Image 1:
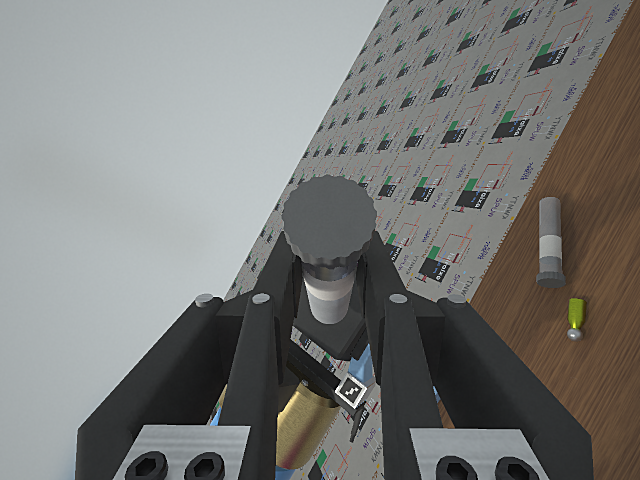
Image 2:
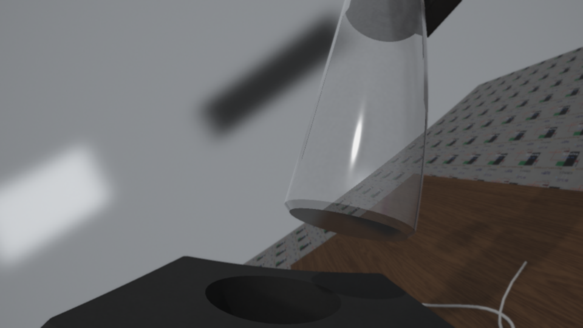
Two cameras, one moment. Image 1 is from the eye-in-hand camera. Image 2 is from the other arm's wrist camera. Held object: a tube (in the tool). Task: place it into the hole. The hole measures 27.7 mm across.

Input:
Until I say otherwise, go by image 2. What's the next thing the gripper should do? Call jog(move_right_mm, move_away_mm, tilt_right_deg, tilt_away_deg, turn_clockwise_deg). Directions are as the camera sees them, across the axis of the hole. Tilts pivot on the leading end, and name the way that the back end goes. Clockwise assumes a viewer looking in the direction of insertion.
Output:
jog(-12.8, 5.6, -10, -13, 0)
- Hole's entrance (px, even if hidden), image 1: (327, 291)
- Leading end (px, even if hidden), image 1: (329, 305)
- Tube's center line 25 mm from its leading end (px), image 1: (329, 295)
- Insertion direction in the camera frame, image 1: [0.30, 0.34, 0.89]
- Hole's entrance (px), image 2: (273, 294)
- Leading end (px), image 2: (347, 227)
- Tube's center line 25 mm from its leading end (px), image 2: (371, 110)
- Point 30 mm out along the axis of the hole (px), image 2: (286, 149)
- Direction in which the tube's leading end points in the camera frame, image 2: [-0.28, 0.90, -0.33]
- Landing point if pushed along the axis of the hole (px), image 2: (338, 310)
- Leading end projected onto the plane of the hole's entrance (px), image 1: (335, 309)
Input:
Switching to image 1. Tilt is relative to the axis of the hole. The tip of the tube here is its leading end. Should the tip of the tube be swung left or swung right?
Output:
It should be swung right.
